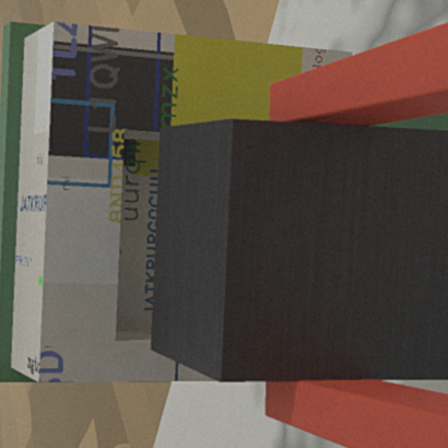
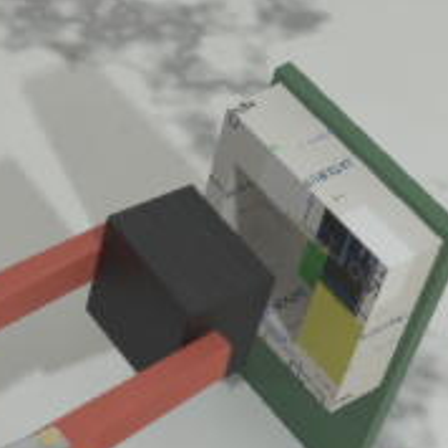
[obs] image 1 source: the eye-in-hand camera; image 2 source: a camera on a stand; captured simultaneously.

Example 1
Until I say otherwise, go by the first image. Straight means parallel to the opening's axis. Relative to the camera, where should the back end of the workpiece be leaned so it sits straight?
Away from the camera

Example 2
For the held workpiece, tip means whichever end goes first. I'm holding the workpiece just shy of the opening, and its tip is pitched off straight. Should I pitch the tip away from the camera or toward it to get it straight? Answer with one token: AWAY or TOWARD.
TOWARD

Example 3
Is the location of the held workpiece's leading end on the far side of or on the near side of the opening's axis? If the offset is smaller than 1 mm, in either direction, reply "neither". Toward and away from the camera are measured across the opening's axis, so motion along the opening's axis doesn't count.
neither

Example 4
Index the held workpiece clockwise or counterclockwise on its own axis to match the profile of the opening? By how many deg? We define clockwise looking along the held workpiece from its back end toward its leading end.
Clockwise, 1°

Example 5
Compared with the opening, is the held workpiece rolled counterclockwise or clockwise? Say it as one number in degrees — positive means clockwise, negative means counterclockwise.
-1

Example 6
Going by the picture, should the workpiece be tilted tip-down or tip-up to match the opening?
tip-down
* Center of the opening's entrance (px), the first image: (215,239)
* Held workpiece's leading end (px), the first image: (257,241)
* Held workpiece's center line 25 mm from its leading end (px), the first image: (343,253)
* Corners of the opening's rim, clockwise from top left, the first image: (124,129), (309,143), (301,342), (115,341)
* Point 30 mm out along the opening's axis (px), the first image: (313,244)
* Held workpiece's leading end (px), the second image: (218,277)
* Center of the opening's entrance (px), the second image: (264,255)
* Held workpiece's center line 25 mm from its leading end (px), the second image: (135,311)
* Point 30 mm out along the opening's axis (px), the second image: (168,302)
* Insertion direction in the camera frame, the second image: [0.85, -0.40, 0.34]
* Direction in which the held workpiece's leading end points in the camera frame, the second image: [0.87, -0.34, 0.36]
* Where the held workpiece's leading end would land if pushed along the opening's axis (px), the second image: (265,254)
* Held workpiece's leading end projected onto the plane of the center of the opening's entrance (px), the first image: (213,239)
